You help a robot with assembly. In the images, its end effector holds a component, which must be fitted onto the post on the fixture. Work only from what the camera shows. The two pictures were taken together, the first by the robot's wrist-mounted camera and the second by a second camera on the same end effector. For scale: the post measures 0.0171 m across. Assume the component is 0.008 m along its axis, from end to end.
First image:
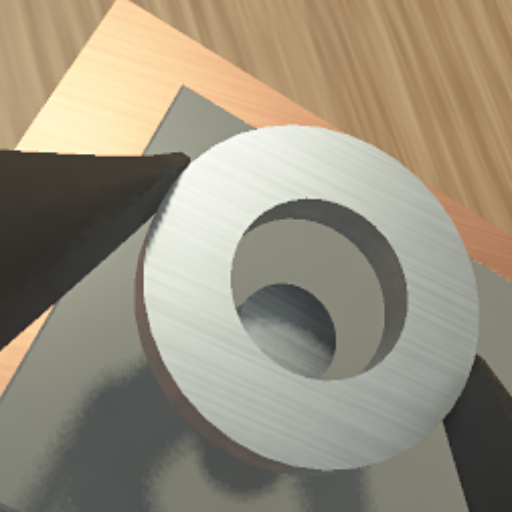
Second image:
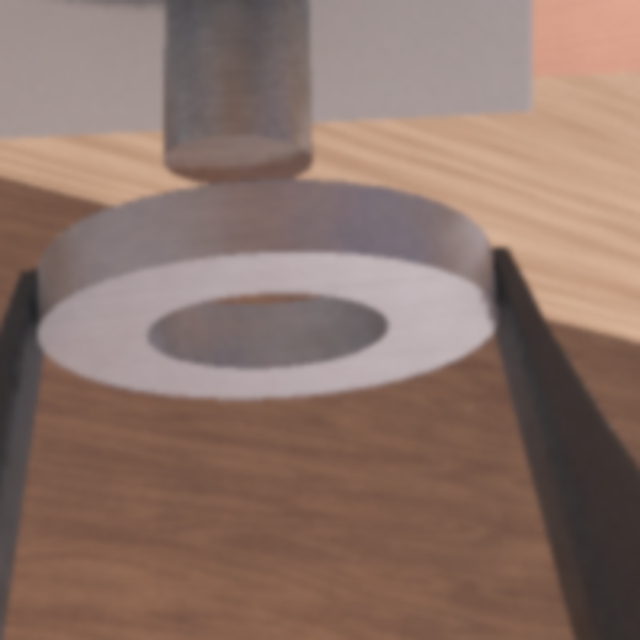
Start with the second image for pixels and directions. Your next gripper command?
Swing the component's tail end 2° left and 3° farther from the camera, pivoting on its leading end. Then slide it straight on.
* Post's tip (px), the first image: (288,334)
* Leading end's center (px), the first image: (303,302)
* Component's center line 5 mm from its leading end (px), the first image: (315,292)
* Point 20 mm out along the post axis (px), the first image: (343,295)
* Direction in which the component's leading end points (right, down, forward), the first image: [-0.33, 0.32, 0.89]
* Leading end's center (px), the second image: (263,265)
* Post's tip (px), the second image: (237,162)
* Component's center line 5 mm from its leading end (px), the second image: (266,308)
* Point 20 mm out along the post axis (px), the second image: (238,335)
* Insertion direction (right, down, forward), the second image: [0.01, -0.91, 0.41]
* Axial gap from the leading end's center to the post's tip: 12.2 mm
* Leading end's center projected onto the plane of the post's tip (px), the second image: (262,161)
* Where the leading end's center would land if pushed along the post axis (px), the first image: (272,325)
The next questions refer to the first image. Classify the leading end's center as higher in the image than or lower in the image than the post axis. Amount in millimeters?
Higher, 1.1 mm
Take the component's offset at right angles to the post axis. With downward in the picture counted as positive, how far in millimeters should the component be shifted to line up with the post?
+1.1 mm
